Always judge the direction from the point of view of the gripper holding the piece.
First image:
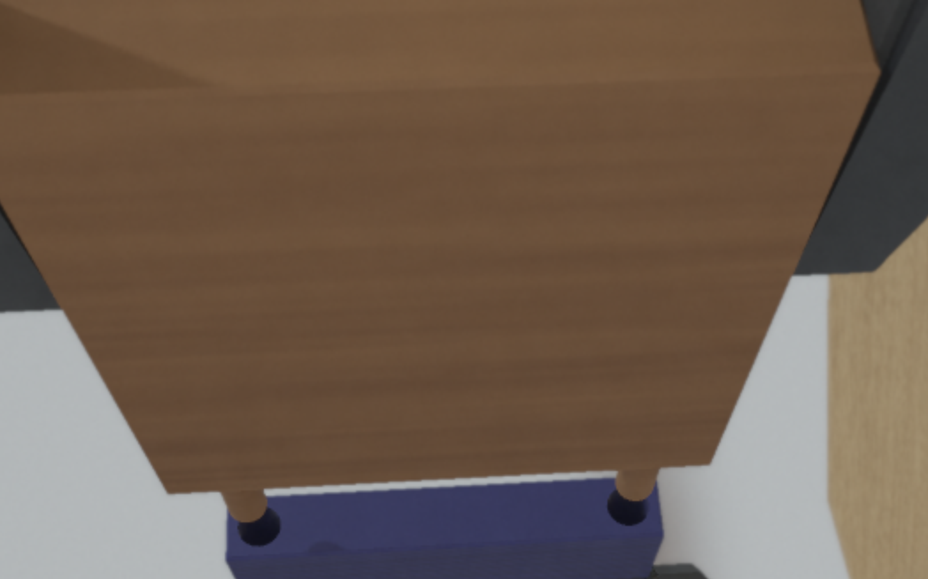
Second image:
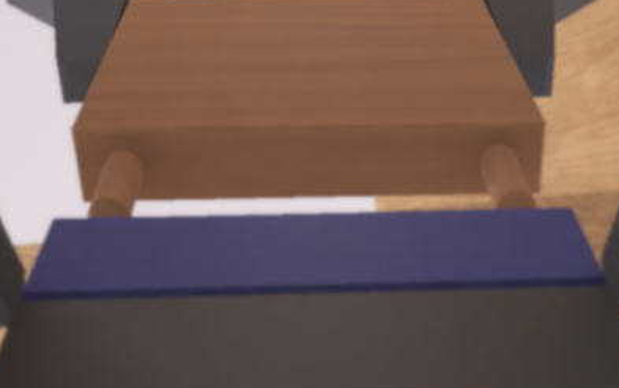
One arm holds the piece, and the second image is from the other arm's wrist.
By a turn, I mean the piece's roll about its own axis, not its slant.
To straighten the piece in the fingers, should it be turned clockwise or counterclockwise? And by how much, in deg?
0°
